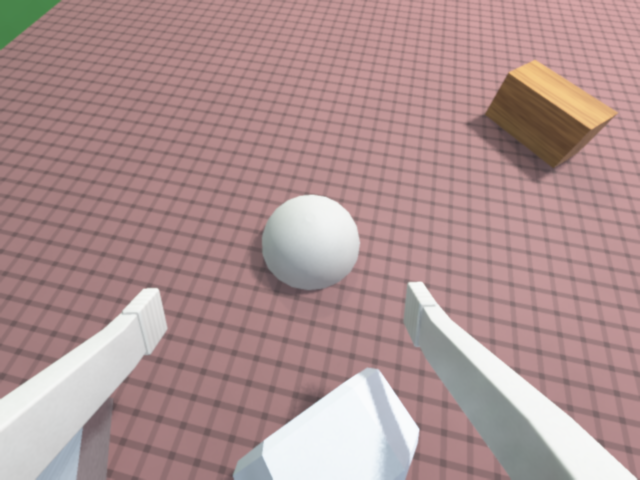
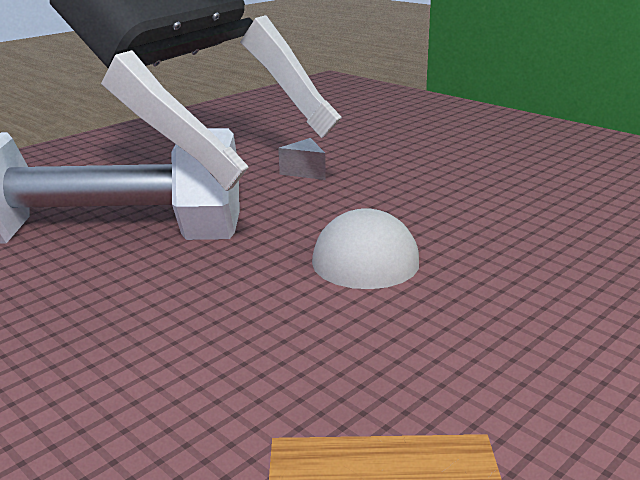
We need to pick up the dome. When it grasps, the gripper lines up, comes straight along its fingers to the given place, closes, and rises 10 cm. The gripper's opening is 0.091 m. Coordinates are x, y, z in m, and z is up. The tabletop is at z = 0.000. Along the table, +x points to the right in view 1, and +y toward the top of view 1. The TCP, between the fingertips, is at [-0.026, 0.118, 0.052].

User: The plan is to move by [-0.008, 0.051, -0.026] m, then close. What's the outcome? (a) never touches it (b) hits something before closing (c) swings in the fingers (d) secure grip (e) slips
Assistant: e
